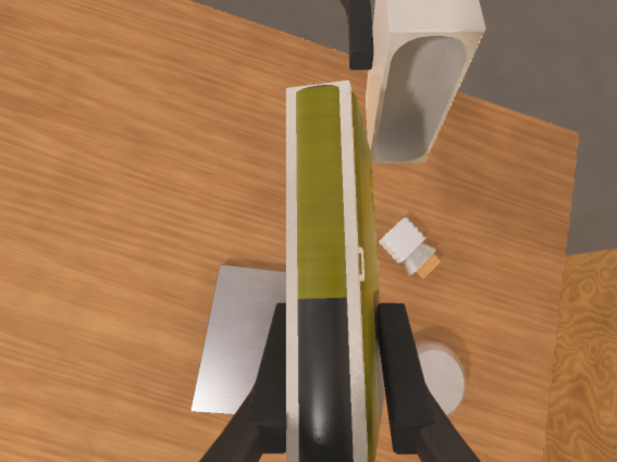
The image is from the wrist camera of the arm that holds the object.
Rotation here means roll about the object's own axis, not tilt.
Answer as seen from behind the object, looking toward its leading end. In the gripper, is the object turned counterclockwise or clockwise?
Counterclockwise
